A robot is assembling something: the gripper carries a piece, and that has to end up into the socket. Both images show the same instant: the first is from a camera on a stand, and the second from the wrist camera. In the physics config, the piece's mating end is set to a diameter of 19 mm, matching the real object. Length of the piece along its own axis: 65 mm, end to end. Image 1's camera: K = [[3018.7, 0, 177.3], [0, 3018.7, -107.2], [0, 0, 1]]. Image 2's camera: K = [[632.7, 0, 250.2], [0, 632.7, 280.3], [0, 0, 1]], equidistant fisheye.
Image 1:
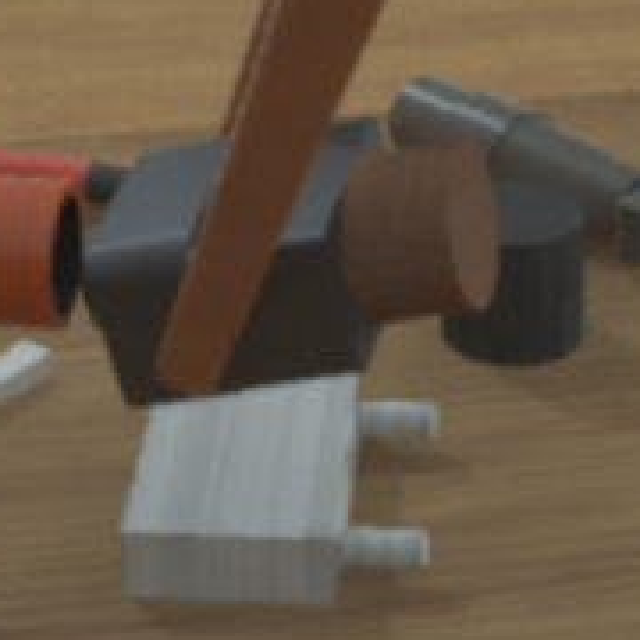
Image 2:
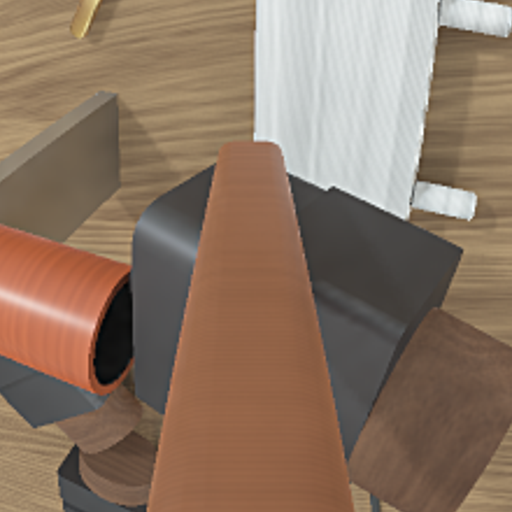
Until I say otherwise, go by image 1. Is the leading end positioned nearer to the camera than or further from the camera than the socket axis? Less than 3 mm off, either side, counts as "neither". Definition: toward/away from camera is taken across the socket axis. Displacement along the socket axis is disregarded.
Further
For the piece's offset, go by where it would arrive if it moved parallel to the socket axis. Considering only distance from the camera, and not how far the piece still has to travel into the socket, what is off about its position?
It is too far from the camera
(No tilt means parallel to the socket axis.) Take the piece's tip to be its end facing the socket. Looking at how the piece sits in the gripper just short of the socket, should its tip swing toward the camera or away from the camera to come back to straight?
Its tip should swing 9° toward the camera.
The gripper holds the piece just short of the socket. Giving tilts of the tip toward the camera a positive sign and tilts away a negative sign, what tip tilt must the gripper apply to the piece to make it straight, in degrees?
+9°
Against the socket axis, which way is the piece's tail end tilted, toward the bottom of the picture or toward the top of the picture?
Up
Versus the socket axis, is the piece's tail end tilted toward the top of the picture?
Yes
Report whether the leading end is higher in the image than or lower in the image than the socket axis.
Lower
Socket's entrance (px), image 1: [67, 255]
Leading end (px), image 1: [97, 284]
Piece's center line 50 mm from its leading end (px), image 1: [384, 237]
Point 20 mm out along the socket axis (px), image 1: [188, 263]
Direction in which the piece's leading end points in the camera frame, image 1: [-0.93, 0.19, 0.31]
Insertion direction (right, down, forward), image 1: [-0.98, -0.04, 0.20]
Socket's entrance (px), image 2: [122, 332]
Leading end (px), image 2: [157, 264]
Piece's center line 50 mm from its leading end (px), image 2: [404, 405]
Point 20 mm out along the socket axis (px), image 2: [224, 367]
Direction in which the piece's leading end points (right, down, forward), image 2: [-0.81, -0.45, 0.37]
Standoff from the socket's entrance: 2.4 mm
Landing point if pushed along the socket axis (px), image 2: [145, 260]
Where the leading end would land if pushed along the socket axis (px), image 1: [83, 283]
